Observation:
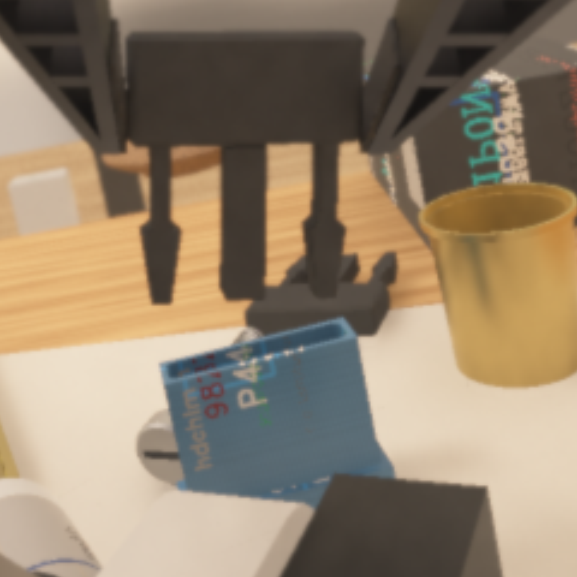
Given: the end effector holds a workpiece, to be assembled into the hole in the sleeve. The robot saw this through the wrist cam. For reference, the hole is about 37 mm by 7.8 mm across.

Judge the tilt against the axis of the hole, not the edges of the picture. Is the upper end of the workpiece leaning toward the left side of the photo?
No
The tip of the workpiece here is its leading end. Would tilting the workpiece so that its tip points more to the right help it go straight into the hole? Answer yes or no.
yes
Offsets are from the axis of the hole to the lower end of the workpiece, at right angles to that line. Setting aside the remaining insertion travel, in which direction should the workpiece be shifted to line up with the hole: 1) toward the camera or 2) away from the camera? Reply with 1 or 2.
2
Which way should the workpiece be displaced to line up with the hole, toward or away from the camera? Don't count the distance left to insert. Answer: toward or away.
away
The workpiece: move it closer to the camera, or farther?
Farther
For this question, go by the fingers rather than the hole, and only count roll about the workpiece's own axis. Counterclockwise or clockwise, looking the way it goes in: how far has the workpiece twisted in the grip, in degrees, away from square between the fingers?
counterclockwise, 6 degrees
